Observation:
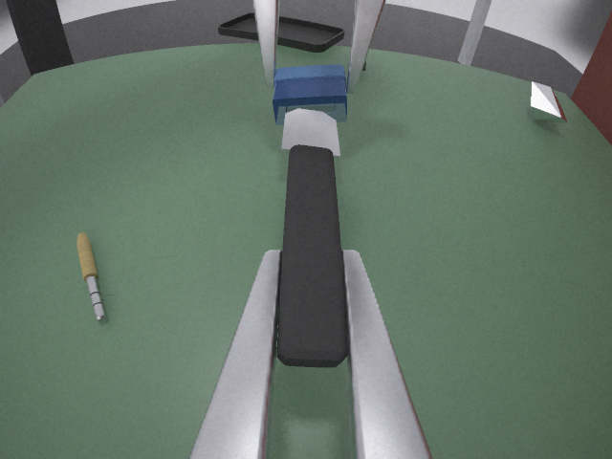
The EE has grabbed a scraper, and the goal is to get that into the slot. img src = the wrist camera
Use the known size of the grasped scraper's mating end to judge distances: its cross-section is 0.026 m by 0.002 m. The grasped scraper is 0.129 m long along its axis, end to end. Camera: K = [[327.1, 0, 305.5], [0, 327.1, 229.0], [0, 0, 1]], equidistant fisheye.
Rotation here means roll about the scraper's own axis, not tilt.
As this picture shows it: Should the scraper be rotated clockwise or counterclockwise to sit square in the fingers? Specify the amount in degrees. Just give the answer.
counterclockwise, 9°
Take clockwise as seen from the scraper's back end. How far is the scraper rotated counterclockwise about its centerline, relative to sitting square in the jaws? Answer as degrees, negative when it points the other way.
-9
